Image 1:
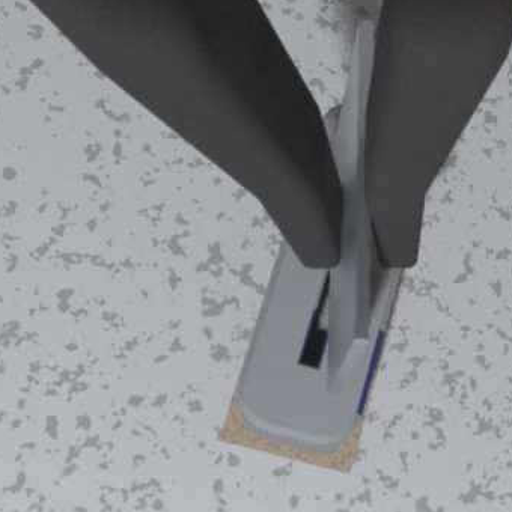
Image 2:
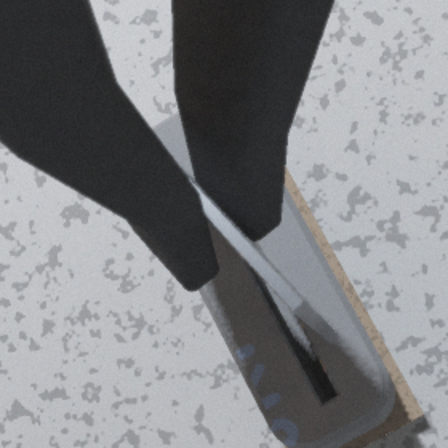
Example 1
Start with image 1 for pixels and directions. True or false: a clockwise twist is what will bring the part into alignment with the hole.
True
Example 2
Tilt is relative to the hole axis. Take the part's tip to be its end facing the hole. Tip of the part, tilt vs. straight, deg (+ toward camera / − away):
2°
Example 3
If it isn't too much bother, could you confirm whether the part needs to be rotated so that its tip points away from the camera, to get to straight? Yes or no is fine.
Yes
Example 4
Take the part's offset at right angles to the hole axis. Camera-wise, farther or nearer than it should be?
Nearer
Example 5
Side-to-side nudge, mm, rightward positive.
0.7 mm
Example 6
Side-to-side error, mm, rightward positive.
-0.7 mm
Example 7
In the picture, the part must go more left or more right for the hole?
More right
